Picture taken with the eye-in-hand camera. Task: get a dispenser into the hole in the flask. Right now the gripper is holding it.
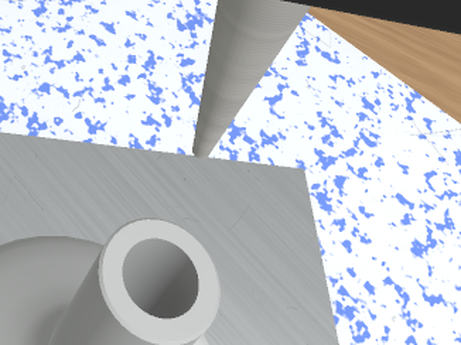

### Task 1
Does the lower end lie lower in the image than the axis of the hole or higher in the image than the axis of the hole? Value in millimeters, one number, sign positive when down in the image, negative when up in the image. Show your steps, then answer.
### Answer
Lower end at (200, 151), hole at (160, 277)
Gap along the axis ≈ 23.8 mm
Pushed straight in, it lands at (140, 243)
Its miss has a component of 32.4 px up in the image
Scale that way ≈ 8.09 px/mm
Offset = 32.4 / 8.09 = 4.0 mm
Final answer: -4.0
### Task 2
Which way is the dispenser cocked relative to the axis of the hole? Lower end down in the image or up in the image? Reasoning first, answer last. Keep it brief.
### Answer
Lower end at (200, 151)
20 mm back along its center line: (248, 33)
If it were straight, that would be at (271, 42)
The difference has a component of 8.3 px up in the image
At about 9.35 px/mm, that's 8.3 / 9.35 = 0.9 mm
Its back end leans asin(0.9 / 20) = 3° that way, so its lower end points down in the image
Final answer: Down
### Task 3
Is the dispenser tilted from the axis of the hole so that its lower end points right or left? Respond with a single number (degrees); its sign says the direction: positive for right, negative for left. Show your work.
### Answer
Lower end at (200, 151)
20 mm back along its center line: (248, 33)
If it were straight, that would be at (271, 42)
The difference has a component of 21.7 px left
At about 10.64 px/mm, that's 21.7 / 10.64 = 2.0 mm
Its back end leans asin(2.0 / 20) = 6° that way, so its lower end points right
Final answer: 6
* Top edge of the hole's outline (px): (157, 238)
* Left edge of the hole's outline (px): (122, 274)
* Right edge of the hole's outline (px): (198, 280)
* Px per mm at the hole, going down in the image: 8.3
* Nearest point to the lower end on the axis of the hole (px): (226, 188)
